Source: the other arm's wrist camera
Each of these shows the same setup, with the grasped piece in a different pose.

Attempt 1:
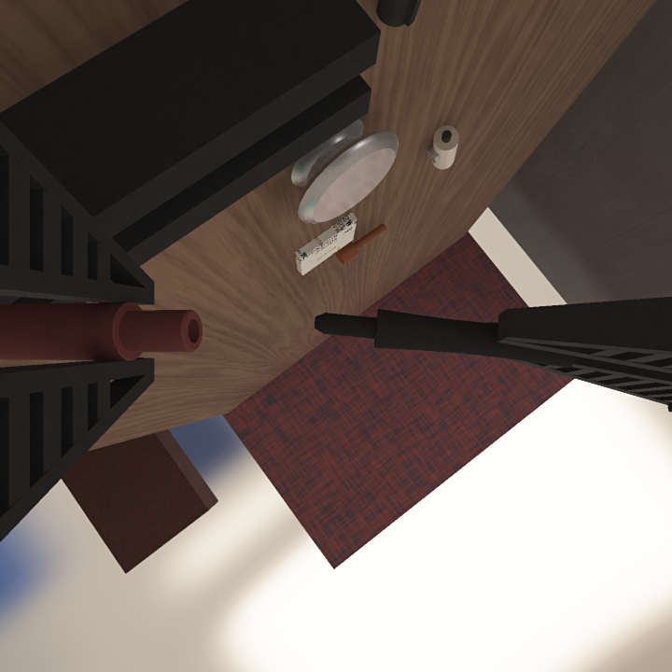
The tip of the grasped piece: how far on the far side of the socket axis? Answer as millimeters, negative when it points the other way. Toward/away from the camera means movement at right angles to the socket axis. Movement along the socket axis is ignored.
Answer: 3.3
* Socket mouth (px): (193, 330)
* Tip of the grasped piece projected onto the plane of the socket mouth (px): (202, 323)

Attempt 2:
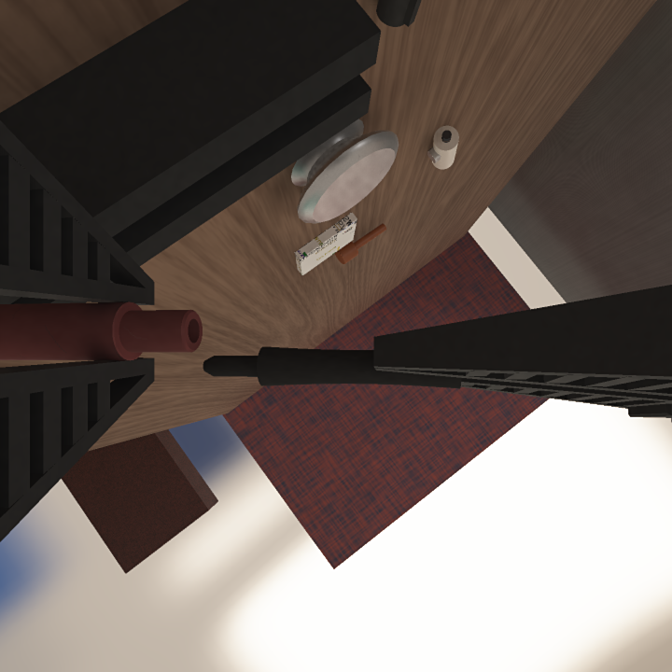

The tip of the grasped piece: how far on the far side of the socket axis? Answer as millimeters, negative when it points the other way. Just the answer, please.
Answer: 2.3
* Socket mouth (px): (193, 330)
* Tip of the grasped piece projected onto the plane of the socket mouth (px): (199, 365)

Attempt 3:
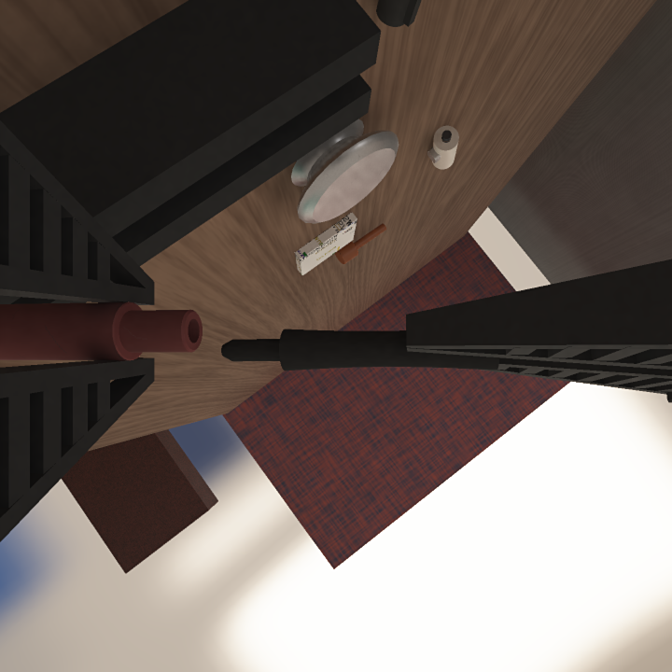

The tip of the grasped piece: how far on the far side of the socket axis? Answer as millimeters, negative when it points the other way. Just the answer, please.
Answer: -1.7
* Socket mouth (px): (193, 330)
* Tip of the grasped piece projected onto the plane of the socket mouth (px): (189, 350)

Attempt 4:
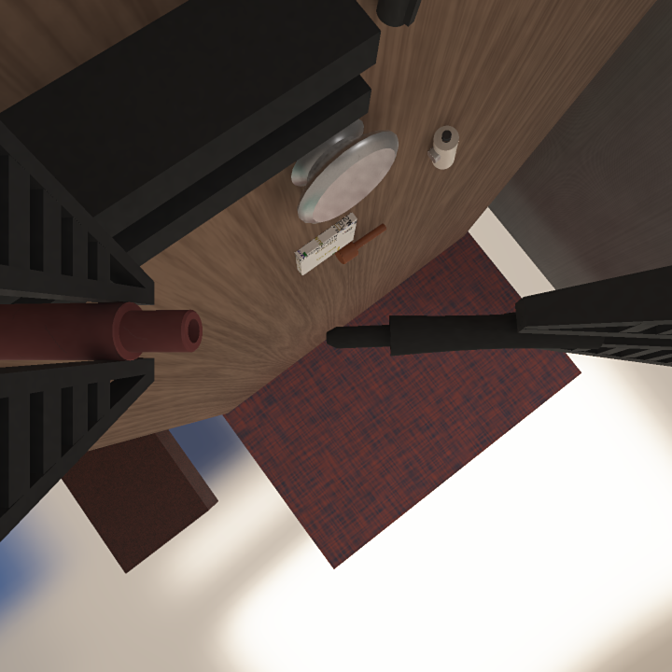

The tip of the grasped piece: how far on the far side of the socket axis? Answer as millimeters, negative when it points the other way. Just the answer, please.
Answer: 1.8
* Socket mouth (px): (193, 330)
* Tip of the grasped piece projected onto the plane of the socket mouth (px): (198, 338)

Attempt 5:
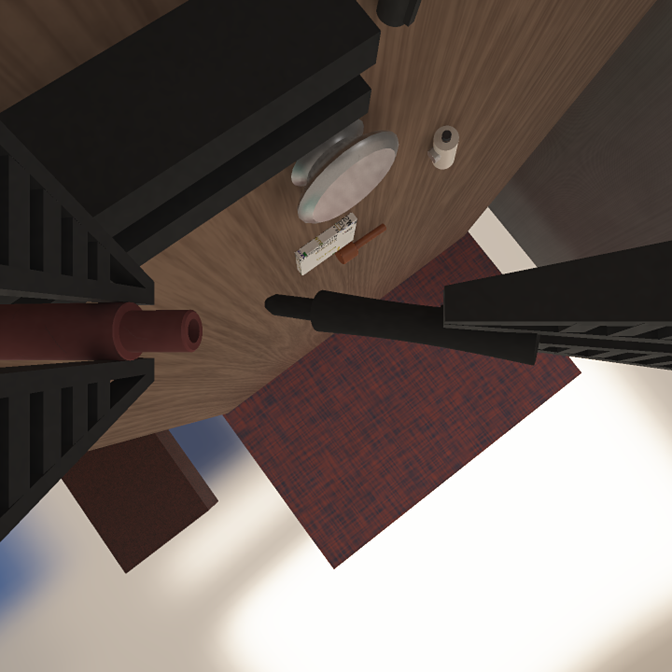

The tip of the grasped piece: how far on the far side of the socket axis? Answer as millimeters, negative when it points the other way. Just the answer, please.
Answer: 2.5
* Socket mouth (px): (193, 330)
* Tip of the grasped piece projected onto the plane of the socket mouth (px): (199, 304)
